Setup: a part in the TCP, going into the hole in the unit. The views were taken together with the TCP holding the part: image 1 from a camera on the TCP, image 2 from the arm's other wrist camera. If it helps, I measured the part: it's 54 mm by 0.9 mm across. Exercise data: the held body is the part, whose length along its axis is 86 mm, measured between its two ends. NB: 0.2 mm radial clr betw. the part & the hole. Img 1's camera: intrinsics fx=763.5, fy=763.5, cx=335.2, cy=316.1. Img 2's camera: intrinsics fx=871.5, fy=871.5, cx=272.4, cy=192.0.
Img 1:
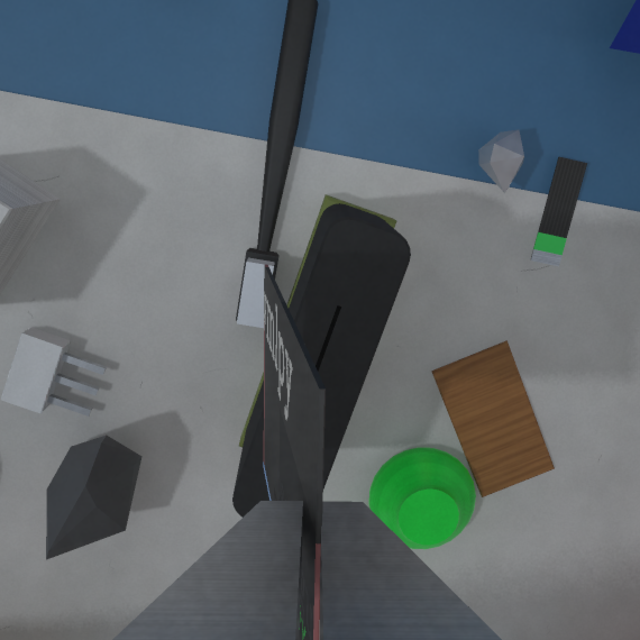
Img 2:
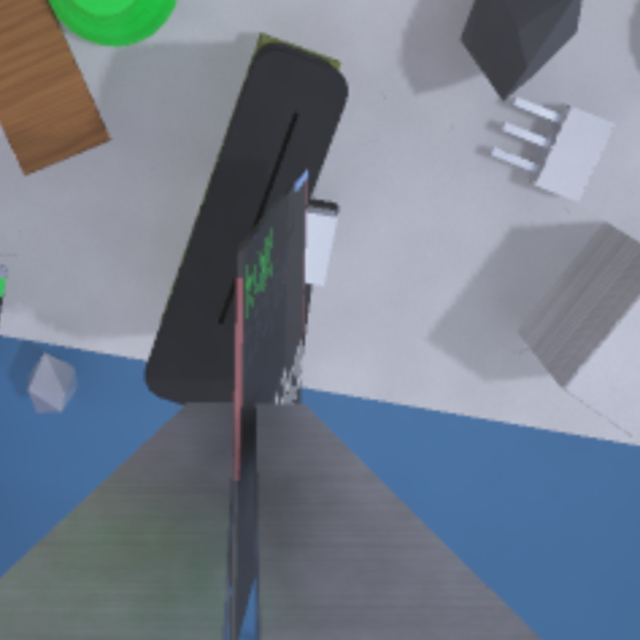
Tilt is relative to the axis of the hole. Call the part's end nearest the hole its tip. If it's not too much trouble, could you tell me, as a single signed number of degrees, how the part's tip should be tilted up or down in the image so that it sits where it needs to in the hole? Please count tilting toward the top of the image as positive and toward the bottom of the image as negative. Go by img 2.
+3°

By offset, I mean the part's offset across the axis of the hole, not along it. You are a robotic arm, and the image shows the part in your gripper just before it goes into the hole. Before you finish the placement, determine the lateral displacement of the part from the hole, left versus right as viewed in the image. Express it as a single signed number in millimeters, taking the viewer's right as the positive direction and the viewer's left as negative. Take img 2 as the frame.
+10.2 mm

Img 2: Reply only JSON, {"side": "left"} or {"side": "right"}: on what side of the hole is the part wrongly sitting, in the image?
{"side": "right"}

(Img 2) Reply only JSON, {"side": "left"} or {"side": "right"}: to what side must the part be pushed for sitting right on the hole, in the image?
{"side": "left"}

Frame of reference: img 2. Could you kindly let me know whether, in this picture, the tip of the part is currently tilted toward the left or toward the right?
The tip is tilted toward the right.

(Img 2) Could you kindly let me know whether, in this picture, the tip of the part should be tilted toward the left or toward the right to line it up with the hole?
The tip should be tilted toward the left.

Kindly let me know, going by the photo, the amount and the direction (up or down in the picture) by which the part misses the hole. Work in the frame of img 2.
Down, 12.1 mm

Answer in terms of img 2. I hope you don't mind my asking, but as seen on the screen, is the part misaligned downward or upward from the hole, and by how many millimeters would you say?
Downward, 12.1 mm

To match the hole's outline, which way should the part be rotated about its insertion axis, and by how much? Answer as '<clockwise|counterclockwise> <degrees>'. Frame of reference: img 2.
clockwise 18

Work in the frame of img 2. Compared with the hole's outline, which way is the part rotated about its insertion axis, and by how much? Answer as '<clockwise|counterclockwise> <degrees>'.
counterclockwise 18

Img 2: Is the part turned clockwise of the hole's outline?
No.
